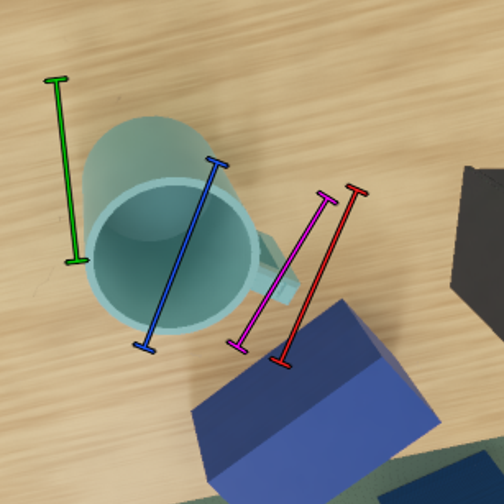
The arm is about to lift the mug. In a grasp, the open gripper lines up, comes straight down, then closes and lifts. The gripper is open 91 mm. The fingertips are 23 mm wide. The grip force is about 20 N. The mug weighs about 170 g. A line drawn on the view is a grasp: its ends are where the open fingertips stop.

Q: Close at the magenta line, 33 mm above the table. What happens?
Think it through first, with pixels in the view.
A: Open fingertips: (237, 346) and (327, 197)
Way in: clear.
The fingers overlap it by 30 mm from their tips.
Width at the pads: 11 mm
Once gripped, the pads press on it head-on.
Weight: about 170 g
Center of mass: (169, 214), 57 mm horizontally from the middle of where it's gripped
The pads can hold that.
Answer: It's held firmly, and lifts cleanly.
